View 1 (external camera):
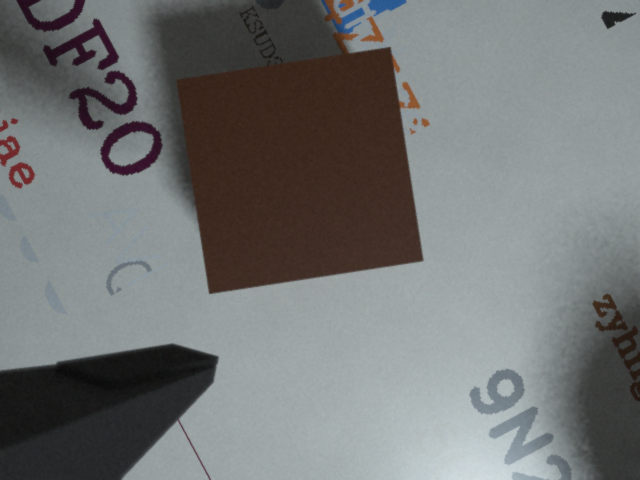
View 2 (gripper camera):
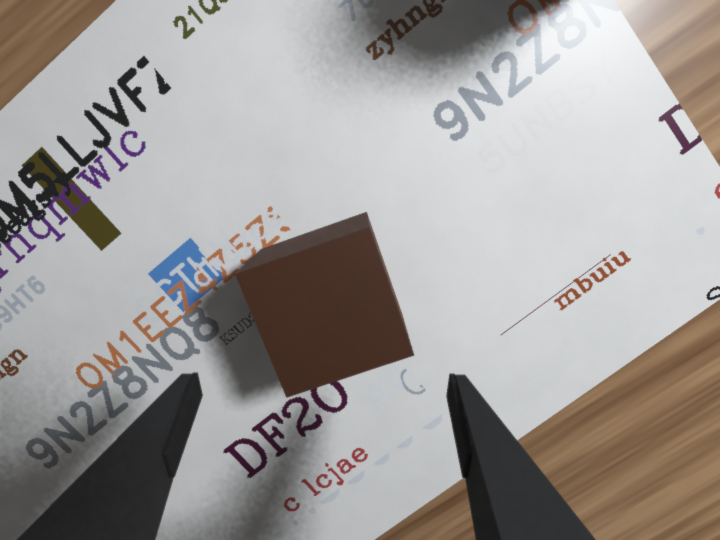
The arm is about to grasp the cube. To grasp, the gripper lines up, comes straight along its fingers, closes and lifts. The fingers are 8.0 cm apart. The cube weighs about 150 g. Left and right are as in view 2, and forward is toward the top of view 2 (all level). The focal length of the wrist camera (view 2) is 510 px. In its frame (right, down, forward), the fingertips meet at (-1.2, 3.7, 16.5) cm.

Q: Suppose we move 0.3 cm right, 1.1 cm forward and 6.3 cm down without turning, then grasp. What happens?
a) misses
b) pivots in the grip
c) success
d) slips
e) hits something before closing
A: c

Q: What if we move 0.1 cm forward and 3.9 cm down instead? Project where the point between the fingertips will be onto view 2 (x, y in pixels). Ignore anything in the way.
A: (330, 338)

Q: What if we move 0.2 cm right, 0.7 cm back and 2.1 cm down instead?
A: (334, 376)
